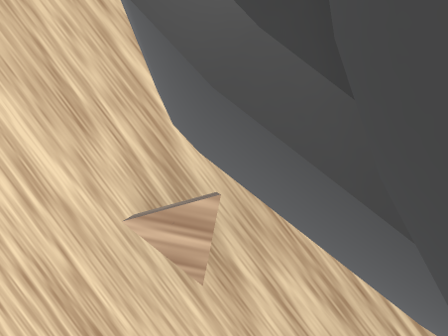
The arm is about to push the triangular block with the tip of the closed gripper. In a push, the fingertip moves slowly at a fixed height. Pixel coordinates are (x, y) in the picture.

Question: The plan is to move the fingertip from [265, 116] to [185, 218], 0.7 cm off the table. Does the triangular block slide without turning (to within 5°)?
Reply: No
